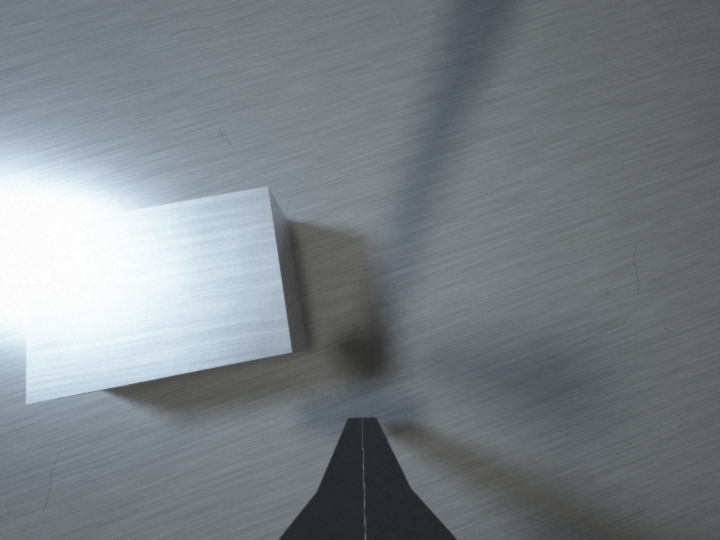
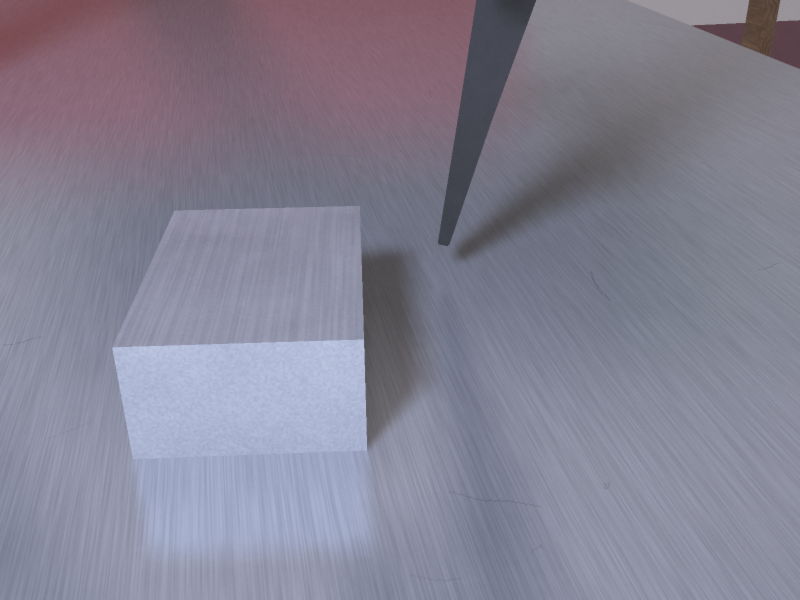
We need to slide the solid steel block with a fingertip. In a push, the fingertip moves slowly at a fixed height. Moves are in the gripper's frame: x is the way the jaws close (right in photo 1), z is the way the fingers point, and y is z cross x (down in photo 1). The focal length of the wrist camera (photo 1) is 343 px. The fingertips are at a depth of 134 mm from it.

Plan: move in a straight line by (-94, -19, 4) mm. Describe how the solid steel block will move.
It slides, and turns clockwise by about 5° (seen from above).

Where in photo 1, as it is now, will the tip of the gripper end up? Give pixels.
(127, 376)

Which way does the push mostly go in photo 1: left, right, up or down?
left

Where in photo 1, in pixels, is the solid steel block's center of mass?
(180, 294)

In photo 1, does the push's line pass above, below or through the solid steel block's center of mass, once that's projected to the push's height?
Below it
